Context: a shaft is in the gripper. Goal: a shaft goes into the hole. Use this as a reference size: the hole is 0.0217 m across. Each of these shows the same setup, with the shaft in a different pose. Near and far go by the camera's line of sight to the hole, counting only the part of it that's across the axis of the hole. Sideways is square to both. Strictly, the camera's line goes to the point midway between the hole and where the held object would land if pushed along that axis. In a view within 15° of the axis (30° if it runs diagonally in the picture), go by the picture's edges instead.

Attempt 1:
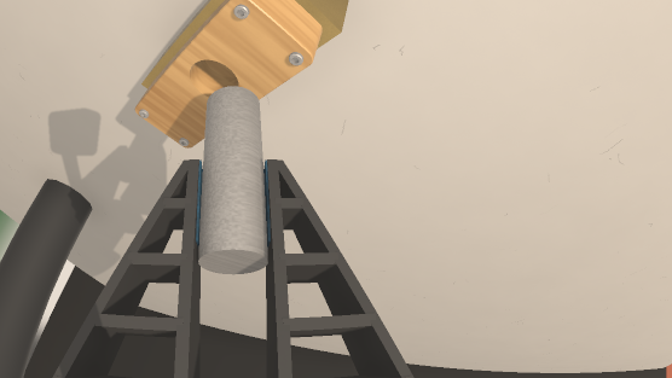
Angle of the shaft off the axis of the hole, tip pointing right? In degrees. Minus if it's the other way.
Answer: -17.5
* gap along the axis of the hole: 10.7 mm

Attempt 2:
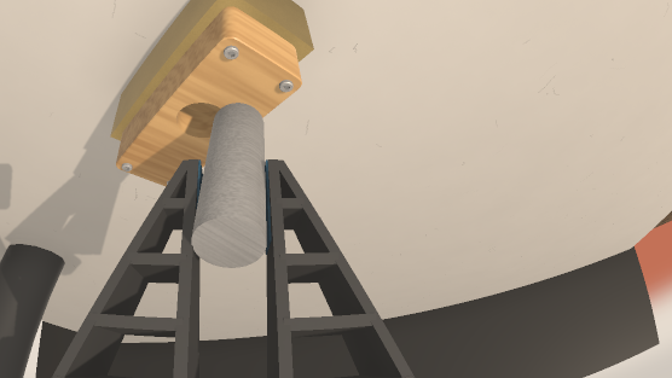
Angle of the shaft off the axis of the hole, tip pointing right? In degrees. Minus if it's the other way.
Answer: 3.8
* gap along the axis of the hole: 3.4 mm

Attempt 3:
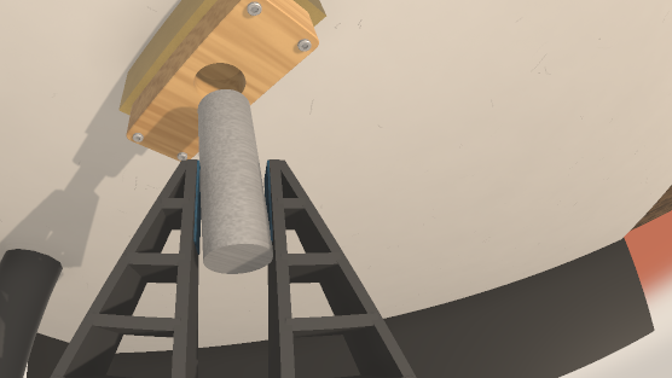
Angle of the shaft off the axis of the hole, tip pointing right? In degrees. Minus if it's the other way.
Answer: -2.4
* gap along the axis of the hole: 14.4 mm

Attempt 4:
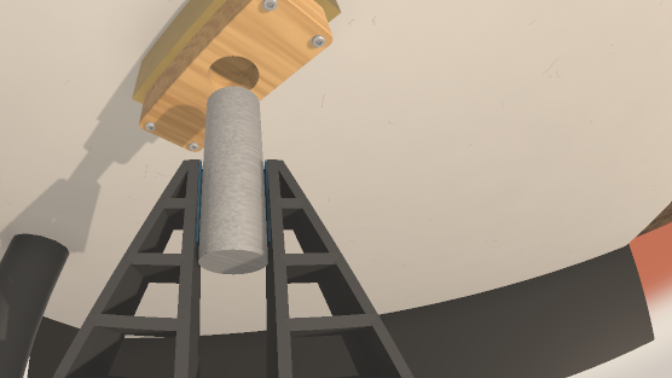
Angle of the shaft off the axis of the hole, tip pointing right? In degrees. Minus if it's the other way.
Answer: 0.0
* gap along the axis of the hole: 17.6 mm
